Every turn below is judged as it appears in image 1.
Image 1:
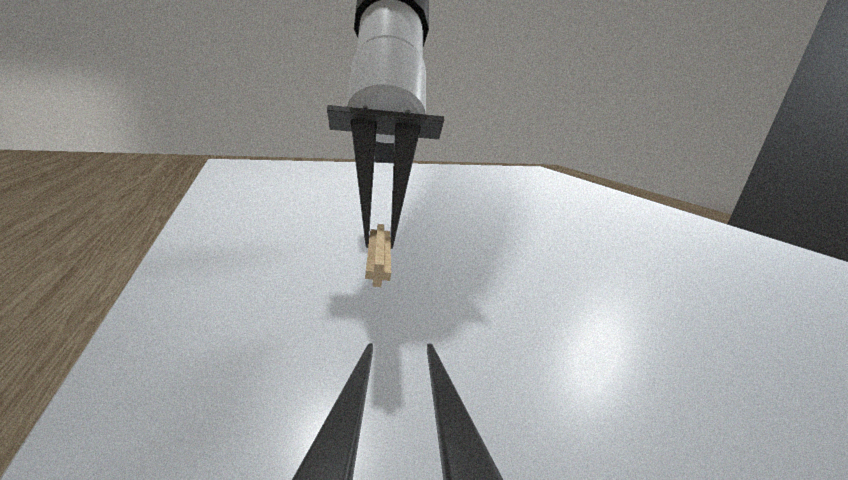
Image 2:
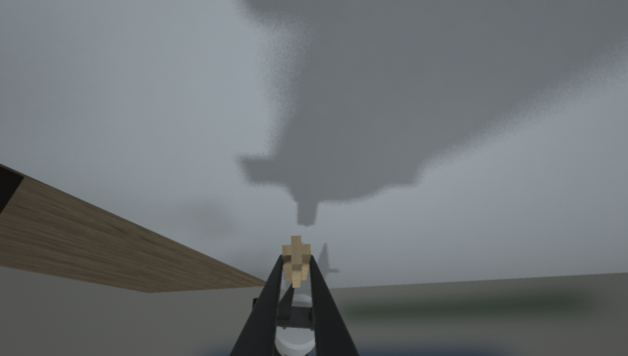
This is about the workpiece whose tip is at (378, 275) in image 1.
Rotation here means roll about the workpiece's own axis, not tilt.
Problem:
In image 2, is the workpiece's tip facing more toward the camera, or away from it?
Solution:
away
